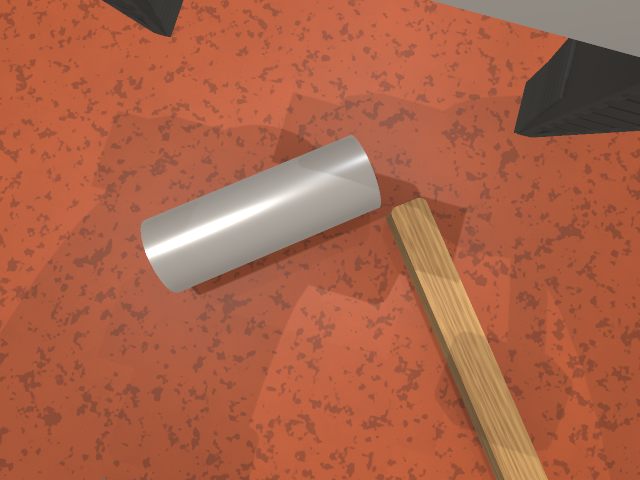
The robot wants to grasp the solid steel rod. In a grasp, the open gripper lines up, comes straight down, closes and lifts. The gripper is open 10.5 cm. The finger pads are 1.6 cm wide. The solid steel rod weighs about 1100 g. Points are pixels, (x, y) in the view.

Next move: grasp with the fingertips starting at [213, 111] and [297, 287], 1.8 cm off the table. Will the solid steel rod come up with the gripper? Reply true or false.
true
